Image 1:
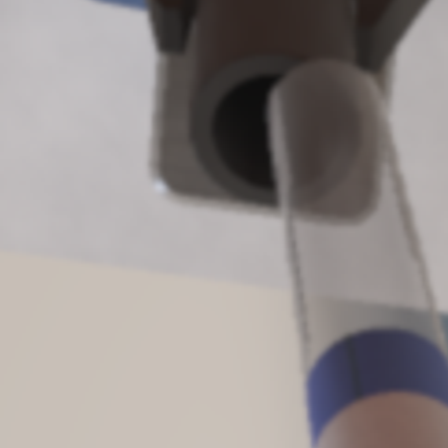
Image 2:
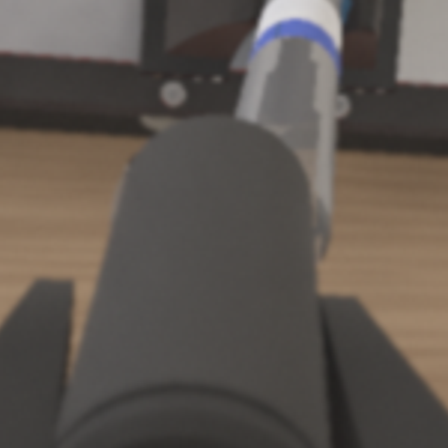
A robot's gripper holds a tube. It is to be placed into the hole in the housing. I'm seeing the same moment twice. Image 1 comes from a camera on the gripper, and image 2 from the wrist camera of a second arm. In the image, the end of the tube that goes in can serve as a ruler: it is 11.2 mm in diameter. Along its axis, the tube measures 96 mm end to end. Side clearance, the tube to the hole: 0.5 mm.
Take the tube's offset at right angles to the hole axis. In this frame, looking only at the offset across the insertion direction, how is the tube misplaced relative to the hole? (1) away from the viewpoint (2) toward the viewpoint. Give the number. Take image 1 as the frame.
2
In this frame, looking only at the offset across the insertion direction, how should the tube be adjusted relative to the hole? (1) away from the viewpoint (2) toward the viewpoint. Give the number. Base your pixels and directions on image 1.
1
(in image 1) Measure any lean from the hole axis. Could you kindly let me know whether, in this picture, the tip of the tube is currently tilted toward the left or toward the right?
The tip is tilted toward the left.
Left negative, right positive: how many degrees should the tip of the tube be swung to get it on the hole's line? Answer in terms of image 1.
3°
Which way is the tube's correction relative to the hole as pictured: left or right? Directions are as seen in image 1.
Left
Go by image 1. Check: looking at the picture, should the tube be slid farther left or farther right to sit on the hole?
Farther left
